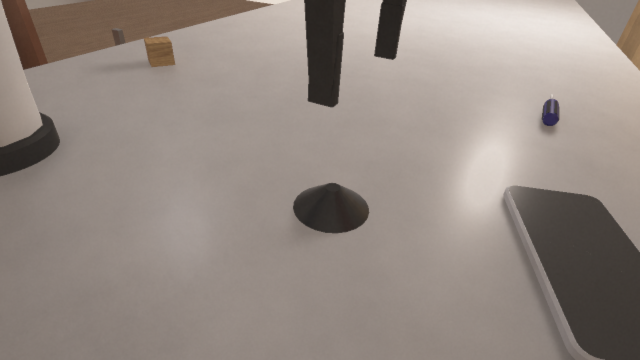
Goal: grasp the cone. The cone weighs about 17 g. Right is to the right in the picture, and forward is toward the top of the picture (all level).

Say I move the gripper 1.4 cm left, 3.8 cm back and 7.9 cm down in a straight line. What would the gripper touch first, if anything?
Nothing
